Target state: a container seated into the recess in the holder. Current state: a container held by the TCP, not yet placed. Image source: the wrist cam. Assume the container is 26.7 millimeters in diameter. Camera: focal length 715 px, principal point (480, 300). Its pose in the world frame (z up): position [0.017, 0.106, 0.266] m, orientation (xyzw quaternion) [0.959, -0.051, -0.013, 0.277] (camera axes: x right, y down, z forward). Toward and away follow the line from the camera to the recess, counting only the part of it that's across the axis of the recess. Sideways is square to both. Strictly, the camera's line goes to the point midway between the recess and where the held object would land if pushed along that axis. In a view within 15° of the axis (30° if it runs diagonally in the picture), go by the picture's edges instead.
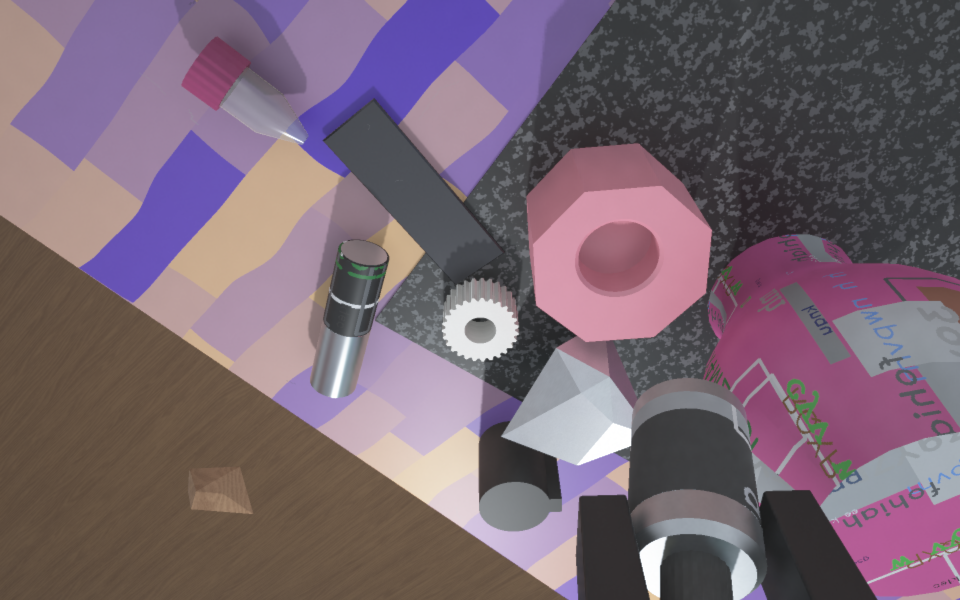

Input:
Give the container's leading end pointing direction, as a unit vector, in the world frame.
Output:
[0.21, 0.02, -0.98]

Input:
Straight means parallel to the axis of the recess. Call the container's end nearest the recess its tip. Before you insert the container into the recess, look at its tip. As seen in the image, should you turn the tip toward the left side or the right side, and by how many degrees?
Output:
The left side, 12 degrees

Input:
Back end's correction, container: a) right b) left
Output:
a

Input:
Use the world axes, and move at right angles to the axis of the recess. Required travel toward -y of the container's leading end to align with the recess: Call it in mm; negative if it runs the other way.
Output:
7

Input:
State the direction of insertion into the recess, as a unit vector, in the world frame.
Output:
[0.00, 0.00, -1.00]

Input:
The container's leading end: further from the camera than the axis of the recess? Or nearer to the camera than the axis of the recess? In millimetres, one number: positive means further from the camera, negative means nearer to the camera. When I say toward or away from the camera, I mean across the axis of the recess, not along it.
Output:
-7

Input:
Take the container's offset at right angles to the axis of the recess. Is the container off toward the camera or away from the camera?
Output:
toward the camera
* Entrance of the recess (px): (619, 259)
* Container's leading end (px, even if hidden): (688, 414)
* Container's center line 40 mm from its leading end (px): (694, 552)
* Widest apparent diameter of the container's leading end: 96 px
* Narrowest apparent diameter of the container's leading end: 69 px
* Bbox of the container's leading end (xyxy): [640, 379, 736, 447]
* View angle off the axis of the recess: 31 degrees
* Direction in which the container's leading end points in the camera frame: [0.20, -0.56, 0.80]
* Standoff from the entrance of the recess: 92 mm
